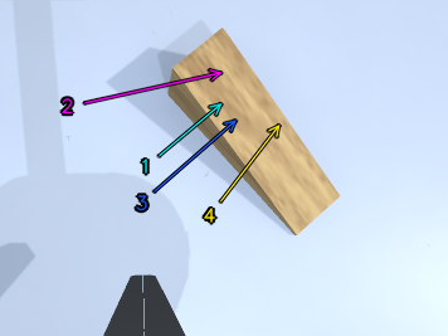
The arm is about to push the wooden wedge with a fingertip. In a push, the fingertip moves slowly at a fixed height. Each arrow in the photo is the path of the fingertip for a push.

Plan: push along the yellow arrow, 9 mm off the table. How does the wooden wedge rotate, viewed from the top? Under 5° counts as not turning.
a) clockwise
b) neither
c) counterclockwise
c
